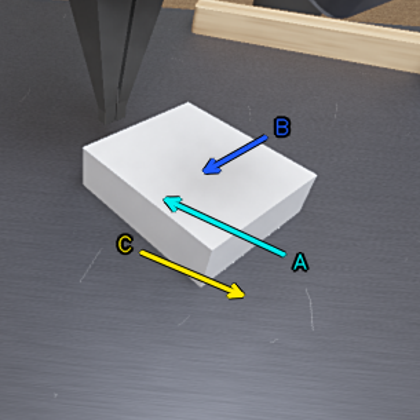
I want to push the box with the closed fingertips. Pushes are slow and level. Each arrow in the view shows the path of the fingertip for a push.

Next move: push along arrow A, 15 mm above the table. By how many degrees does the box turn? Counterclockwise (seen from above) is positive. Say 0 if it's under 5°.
-23

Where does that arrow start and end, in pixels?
From (283, 254) to (166, 199)
